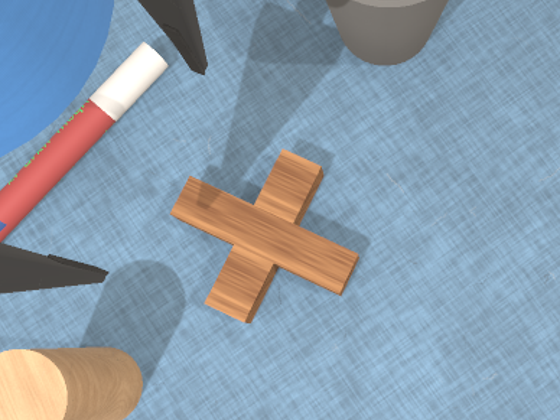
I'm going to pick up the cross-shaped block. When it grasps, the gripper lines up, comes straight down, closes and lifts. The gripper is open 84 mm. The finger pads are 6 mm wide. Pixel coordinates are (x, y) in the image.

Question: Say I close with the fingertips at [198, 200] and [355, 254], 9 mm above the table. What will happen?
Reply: A finger hits the cross-shaped block on the way in.
